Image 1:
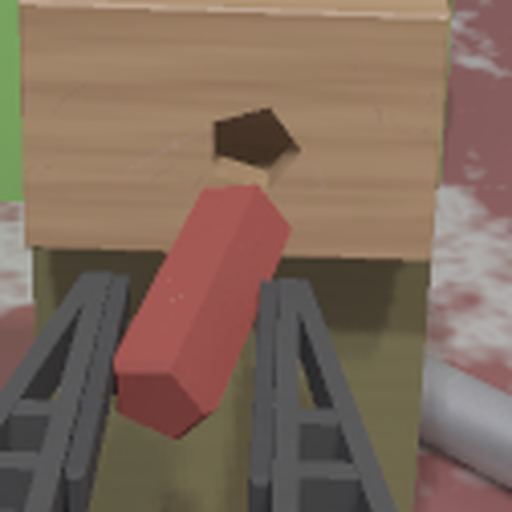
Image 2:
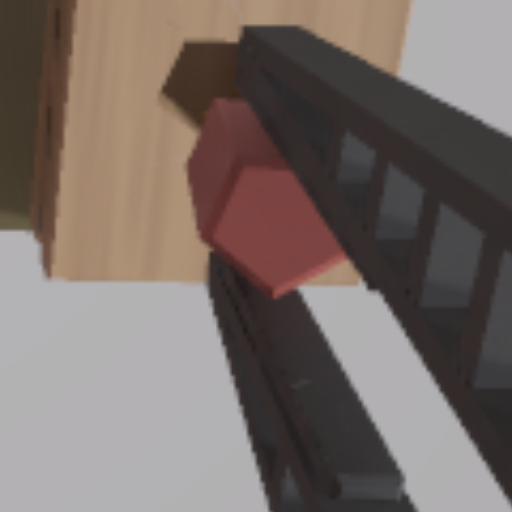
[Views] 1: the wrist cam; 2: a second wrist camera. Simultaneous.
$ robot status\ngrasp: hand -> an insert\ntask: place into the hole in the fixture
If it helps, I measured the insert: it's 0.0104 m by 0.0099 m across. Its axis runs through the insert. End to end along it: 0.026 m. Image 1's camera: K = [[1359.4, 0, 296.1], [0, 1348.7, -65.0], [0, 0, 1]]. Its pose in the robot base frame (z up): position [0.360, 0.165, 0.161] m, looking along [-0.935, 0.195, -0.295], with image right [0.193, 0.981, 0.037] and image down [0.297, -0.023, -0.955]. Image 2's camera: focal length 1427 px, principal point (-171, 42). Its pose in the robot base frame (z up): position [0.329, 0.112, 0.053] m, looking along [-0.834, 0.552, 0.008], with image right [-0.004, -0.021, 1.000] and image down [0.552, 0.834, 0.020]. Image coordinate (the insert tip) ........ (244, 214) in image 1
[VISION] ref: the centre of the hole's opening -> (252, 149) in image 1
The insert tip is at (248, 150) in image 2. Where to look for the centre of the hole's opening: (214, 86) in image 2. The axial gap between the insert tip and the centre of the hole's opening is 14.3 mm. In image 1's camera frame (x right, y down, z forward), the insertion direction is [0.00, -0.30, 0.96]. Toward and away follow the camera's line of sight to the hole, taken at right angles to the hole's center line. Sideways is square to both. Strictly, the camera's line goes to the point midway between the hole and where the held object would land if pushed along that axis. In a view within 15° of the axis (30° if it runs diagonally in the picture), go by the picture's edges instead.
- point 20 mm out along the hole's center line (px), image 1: (246, 236)
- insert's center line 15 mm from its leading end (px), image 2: (264, 188)
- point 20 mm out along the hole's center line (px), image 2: (275, 186)
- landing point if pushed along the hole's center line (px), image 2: (207, 83)
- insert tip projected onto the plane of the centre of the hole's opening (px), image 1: (249, 154)

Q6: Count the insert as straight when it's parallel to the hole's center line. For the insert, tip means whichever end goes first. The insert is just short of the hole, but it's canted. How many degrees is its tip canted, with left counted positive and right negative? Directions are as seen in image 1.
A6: -14°

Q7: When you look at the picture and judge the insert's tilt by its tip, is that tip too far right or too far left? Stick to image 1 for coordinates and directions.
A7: The tip is too far right.

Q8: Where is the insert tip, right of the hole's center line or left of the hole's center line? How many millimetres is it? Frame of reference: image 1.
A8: left, 0.3 mm

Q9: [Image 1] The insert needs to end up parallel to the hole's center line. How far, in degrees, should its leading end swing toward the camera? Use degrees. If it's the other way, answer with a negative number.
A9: -13

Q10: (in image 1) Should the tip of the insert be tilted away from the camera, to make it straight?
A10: Yes

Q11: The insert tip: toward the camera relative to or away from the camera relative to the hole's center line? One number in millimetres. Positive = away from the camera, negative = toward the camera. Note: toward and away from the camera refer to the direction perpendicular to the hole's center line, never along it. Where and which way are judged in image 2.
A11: -0.7

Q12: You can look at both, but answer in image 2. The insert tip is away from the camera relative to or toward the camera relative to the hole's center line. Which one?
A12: toward

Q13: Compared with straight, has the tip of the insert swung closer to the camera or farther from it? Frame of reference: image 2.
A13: farther

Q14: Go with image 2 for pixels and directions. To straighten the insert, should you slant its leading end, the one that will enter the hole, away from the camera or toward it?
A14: toward
